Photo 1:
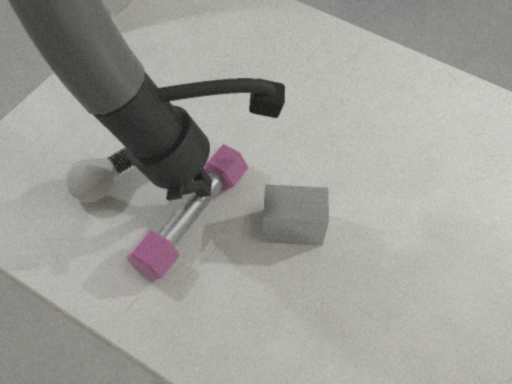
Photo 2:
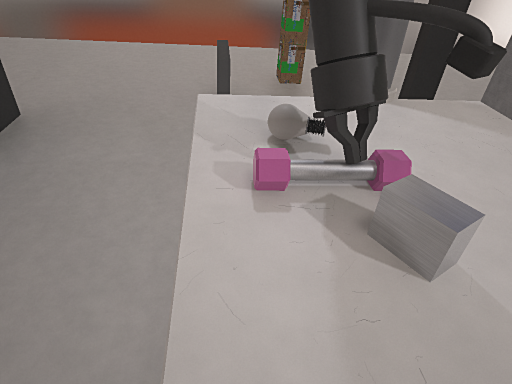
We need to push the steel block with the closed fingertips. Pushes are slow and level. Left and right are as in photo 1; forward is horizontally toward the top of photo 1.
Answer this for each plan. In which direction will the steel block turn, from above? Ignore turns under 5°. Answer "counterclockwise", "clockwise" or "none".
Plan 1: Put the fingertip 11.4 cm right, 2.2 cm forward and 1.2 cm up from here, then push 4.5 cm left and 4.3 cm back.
counterclockwise
